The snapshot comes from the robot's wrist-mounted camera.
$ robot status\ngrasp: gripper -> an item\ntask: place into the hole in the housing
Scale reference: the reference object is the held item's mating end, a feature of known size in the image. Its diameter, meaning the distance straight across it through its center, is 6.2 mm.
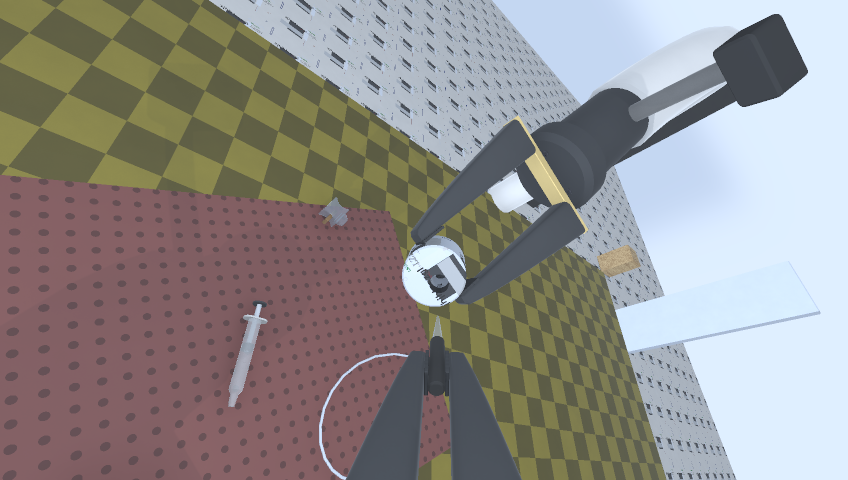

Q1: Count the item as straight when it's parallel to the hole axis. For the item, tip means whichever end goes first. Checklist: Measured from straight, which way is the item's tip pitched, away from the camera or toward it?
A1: The tip is pitched 4.0° toward the camera.
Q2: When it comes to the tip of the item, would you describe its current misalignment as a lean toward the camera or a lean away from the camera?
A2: Toward
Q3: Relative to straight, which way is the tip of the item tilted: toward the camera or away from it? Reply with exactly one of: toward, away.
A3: toward
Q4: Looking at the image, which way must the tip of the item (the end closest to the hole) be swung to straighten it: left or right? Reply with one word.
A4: right
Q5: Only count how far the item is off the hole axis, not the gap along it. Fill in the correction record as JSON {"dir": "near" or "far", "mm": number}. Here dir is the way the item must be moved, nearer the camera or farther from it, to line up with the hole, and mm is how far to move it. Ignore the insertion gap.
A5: {"dir": "near", "mm": 21}
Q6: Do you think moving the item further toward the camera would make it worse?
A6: No
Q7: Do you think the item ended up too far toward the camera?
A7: No
